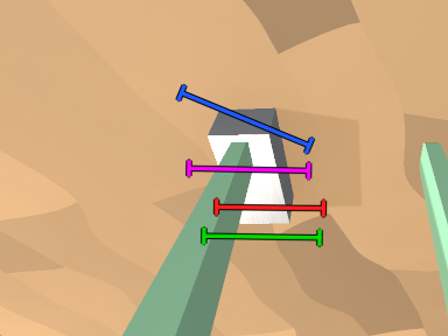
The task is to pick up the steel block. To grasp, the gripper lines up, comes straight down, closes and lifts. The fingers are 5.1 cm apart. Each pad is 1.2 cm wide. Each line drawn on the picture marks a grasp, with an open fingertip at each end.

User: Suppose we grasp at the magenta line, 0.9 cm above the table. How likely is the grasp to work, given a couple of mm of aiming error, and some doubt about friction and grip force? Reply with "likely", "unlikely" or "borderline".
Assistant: likely
